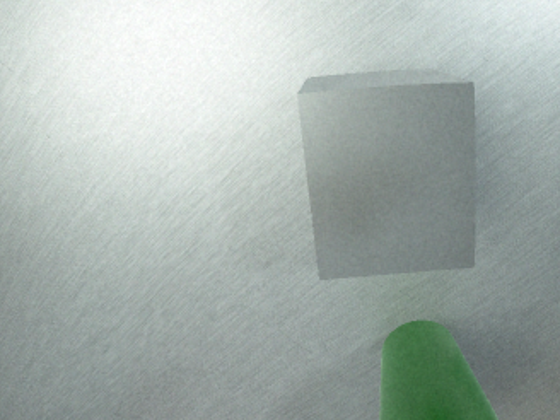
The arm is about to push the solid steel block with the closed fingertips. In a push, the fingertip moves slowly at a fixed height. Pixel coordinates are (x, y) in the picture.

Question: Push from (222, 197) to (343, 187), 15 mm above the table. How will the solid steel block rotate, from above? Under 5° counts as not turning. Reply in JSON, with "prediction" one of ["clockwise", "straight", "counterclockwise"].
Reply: {"prediction": "counterclockwise"}
